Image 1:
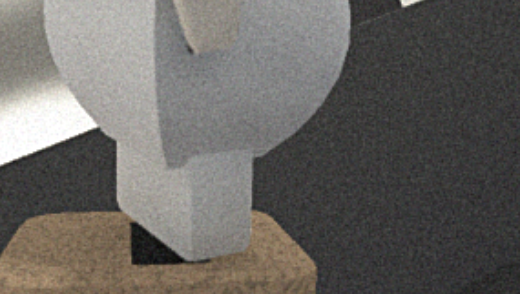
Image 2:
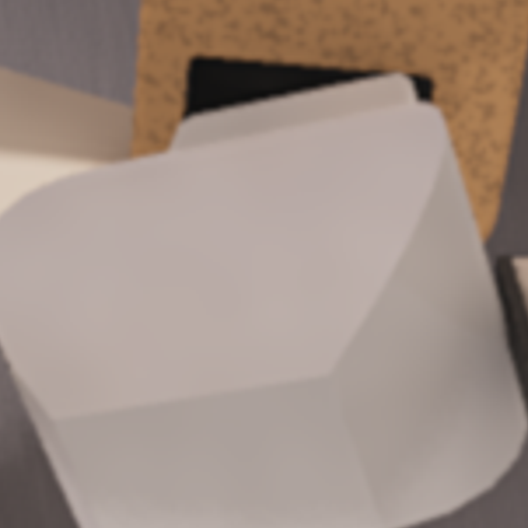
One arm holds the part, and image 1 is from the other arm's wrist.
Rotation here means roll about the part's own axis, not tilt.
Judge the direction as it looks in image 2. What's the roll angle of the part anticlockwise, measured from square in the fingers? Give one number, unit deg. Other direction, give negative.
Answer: 17

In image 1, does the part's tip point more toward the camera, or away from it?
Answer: away
